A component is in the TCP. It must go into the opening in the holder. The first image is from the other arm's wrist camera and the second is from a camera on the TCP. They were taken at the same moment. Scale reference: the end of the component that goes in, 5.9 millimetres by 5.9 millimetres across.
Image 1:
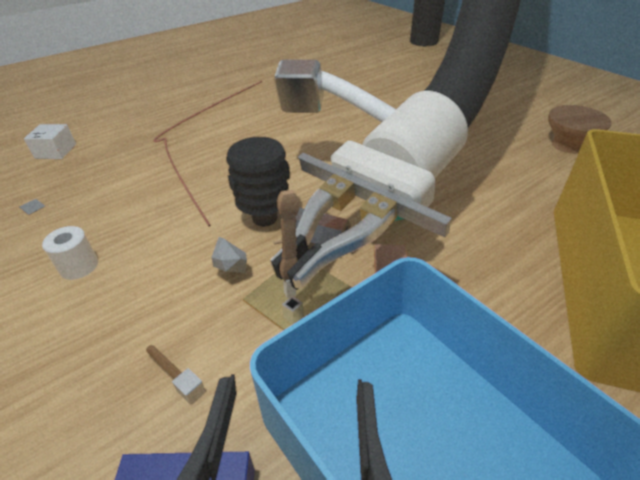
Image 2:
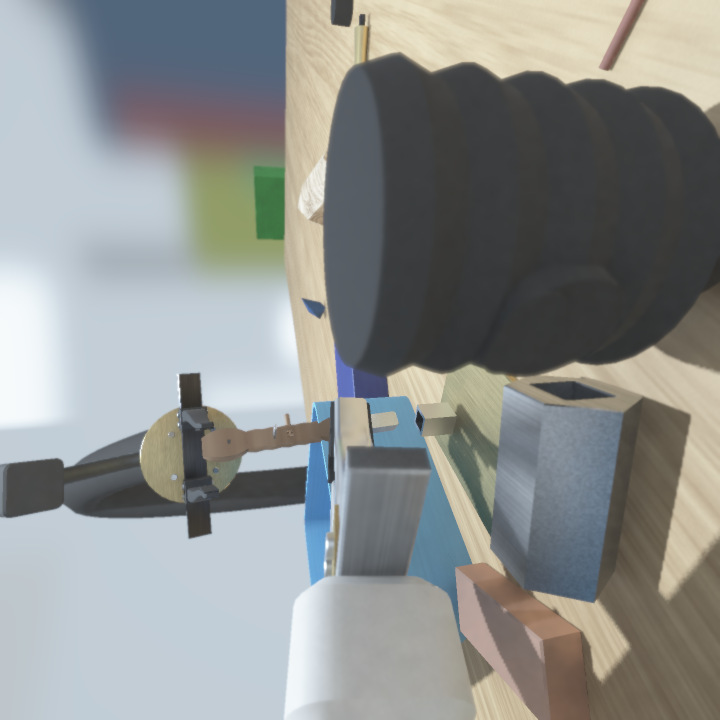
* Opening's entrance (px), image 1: [292, 303]
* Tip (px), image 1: [289, 294]
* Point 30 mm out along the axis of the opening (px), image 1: [288, 271]
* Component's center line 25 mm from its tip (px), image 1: [289, 264]
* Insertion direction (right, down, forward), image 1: [0.02, 0.74, 0.67]
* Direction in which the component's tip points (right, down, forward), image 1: [-0.03, 0.79, 0.61]
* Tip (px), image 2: [395, 420]
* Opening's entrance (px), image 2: [419, 420]
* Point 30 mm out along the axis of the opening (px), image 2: [347, 426]
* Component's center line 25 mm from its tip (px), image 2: [336, 429]
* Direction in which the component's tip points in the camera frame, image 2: [0.94, -0.09, 0.32]
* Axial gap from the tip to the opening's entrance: 9.9 mm
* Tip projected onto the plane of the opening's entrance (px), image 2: [418, 418]
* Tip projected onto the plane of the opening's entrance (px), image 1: [291, 304]
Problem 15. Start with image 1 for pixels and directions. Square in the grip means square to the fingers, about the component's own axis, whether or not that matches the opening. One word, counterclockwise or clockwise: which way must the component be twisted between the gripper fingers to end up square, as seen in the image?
counterclockwise
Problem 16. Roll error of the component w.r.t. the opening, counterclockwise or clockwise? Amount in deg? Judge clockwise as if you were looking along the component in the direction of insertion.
Can't tell exactly from this view: probably between 54° clockwise and 21° clockwise. I'd look again from closer, or from another side.
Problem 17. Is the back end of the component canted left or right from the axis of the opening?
Right
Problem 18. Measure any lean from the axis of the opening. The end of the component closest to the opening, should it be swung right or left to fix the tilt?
It should be swung right.
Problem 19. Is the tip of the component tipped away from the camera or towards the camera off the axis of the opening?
Towards
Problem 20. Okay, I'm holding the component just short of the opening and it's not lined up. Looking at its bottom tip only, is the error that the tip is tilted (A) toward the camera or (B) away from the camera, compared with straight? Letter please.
A
